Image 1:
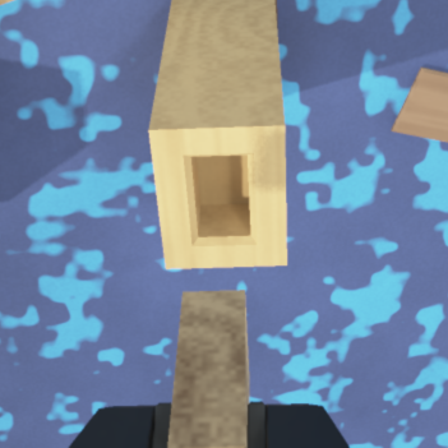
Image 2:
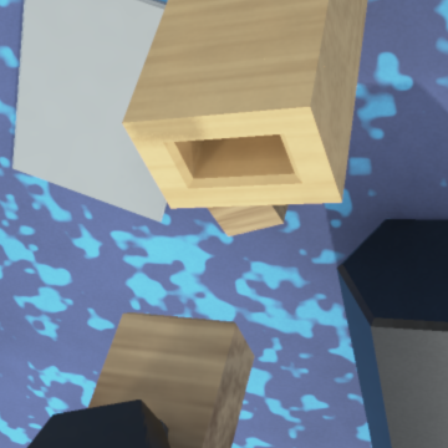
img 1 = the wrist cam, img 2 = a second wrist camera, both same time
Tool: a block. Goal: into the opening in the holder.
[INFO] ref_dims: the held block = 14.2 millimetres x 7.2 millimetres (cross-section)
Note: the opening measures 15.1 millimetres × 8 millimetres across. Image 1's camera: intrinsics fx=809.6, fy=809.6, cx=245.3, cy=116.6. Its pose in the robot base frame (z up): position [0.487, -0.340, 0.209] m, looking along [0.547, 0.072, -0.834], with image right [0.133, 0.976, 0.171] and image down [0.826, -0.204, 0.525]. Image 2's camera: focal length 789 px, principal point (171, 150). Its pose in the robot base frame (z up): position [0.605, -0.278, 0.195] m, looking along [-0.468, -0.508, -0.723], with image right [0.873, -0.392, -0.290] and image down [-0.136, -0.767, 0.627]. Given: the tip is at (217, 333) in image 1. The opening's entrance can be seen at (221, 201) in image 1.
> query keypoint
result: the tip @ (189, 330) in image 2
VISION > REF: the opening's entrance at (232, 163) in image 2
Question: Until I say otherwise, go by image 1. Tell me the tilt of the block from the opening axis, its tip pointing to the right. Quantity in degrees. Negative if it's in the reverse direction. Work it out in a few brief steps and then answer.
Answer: Tip at (217, 333)
10 mm back along its center line: (214, 399)
If it were straight, that would be at (214, 403)
The difference has a component of 0.2 px to the left
At about 9.2 px/mm, that's 0.2 / 9.2 = 0.0 mm
Its tail end leans asin(0.0 / 10) = 0° that way
=> 0
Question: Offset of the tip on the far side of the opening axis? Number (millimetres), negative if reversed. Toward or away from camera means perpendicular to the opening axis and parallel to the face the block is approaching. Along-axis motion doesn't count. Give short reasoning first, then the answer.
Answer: Image 1: tip at (217, 333), opening at (221, 201)
Image 2: tip at (189, 330), opening at (232, 163)
Let g be the gap along the axis, d the offset away from image 1's camera, and s the offset to the right in image 1
s ≈ 0.0 mm
In image 1 it looks 15.7 mm out along the axis: 0.62 g + 0.78 d = 15.7
In image 2 it looks 20.0 mm out along the axis: 0.78 g - 0.23 d - 0.58 s = 20.0
Solving: g = 25.6 mm, d = -0.2 mm
=> -0.2
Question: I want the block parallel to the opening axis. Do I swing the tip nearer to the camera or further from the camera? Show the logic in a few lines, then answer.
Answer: If it were straight, the block would be seen about 48° from end-on
It's seen about 44° from end-on
Its tail end leans 48 - 44 = 4° nearer to the camera, so its tip points further from the camera
=> nearer
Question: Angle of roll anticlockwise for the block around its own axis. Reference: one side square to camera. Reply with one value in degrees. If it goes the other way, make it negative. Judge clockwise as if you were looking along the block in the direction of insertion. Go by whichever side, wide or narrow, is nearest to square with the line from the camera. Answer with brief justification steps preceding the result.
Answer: Across its tip, its midline runs from (191, 334) to (242, 332)
Square to the camera, that would run from (191, 332) to (242, 334)
So it's rolled about 5° anticlockwise
=> 5
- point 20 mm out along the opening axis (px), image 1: (218, 301)
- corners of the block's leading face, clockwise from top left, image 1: (187, 292), (240, 290), (244, 372), (195, 373)
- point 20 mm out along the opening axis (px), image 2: (201, 289)
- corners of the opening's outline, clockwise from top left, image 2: (172, 146), (278, 139), (294, 179), (191, 184)
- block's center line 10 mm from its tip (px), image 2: (163, 412)
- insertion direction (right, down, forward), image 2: [0.23, -0.75, 0.62]
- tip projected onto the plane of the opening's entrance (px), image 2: (230, 163)
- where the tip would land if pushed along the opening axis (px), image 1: (221, 200)
